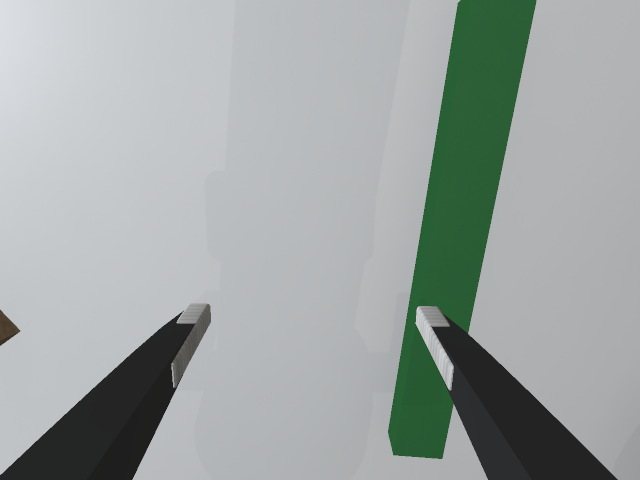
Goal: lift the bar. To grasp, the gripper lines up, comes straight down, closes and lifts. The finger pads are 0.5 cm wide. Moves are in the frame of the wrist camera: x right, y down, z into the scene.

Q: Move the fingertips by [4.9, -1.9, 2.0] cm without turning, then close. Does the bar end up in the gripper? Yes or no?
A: Yes

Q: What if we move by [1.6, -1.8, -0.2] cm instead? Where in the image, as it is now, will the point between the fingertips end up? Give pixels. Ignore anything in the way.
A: [359, 264]

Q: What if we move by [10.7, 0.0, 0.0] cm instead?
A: [619, 314]

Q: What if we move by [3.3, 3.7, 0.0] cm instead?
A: [408, 420]

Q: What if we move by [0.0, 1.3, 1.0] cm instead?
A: [314, 345]

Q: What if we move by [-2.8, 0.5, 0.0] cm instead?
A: [233, 330]
